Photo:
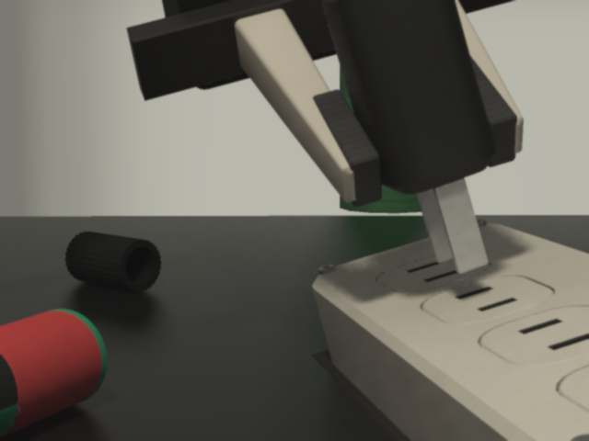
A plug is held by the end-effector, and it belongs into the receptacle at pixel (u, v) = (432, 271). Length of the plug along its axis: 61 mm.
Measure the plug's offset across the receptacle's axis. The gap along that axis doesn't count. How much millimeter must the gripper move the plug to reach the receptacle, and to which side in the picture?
6.6 mm to the left

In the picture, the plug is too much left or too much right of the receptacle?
Too much right

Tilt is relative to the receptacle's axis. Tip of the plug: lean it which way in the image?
Left

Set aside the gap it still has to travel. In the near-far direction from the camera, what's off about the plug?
It's too near the camera.

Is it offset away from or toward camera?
Toward
